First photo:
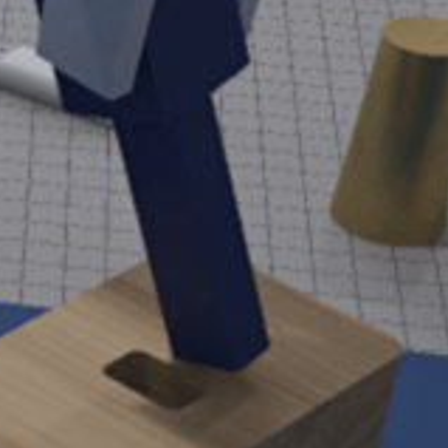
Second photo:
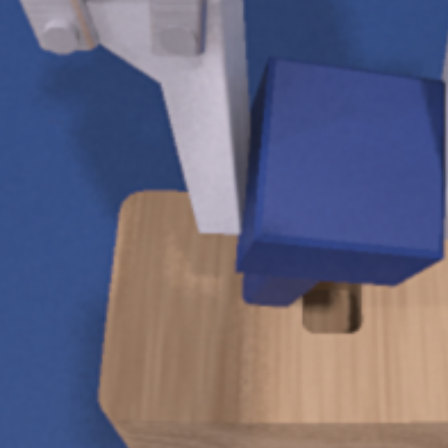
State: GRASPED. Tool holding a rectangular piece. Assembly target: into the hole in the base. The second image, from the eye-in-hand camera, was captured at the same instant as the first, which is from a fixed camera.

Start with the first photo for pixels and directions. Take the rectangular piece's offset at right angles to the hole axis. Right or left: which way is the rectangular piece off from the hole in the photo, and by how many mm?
Right, 13 mm
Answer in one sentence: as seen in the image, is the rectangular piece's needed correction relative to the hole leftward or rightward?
Its needed correction is leftward.
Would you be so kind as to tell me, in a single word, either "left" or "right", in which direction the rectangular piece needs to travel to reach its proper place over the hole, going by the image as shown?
left
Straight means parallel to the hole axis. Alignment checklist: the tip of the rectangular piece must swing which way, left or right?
left
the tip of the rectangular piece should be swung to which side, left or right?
left
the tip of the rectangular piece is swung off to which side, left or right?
right
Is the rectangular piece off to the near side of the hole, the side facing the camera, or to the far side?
far
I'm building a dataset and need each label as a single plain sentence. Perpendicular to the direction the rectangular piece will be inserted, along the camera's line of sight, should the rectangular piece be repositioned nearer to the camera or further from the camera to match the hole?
It should be repositioned nearer to the camera.
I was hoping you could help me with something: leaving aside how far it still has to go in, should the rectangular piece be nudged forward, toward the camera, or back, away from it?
forward
